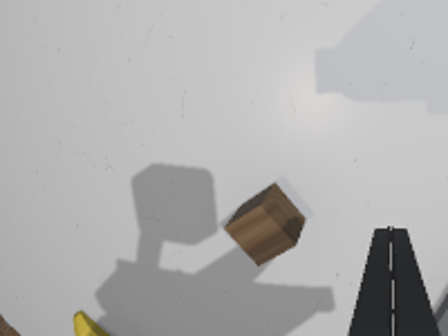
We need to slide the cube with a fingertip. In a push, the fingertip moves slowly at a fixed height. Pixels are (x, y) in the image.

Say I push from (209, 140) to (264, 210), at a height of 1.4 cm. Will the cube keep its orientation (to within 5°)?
No
